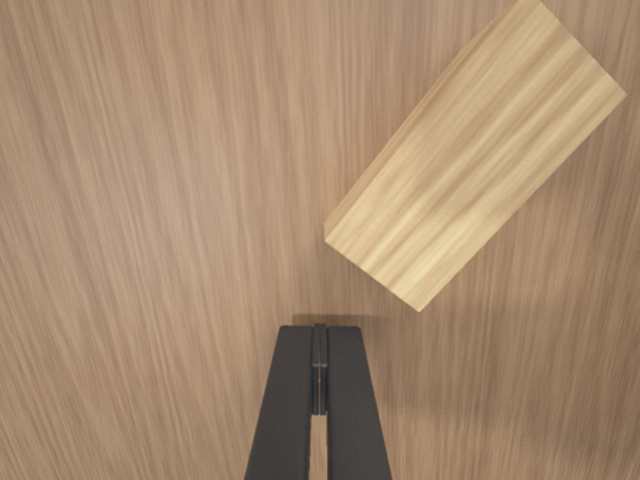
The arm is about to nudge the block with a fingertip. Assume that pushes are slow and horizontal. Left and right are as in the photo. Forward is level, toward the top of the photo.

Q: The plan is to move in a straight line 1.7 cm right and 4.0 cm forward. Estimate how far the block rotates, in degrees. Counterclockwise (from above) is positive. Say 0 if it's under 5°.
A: 0

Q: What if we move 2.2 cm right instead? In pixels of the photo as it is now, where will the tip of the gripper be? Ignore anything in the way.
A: (378, 346)

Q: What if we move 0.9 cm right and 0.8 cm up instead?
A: (344, 360)

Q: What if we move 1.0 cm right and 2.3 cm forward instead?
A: (346, 290)

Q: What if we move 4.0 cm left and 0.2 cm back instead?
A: (215, 350)
